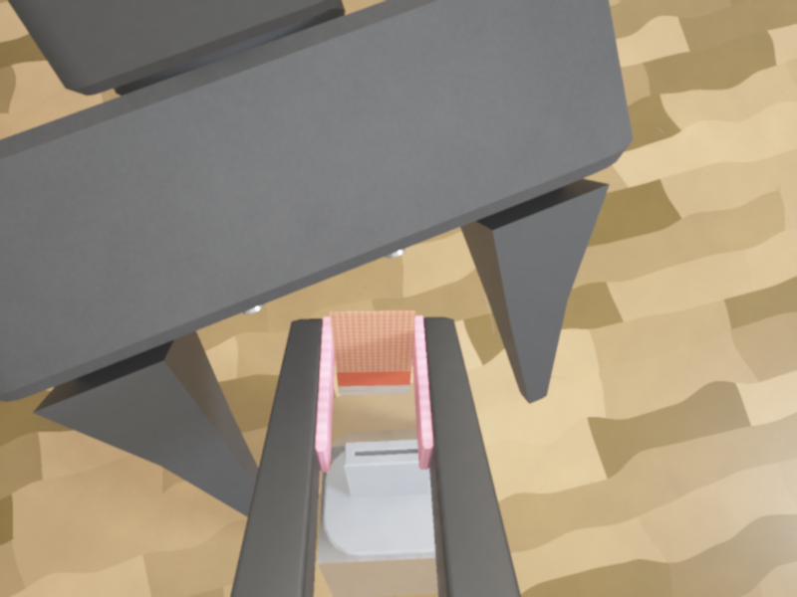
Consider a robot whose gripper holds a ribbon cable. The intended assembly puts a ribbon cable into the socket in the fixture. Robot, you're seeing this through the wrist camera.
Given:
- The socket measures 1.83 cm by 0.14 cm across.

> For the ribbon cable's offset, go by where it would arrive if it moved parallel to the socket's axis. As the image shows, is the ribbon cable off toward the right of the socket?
No
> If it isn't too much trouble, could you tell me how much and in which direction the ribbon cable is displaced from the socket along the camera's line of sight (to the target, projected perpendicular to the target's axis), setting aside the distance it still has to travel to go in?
2.2 mm away from the camera
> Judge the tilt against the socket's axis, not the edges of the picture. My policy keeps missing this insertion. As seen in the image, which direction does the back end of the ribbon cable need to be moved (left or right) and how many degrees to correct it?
Left, 2.7 degrees
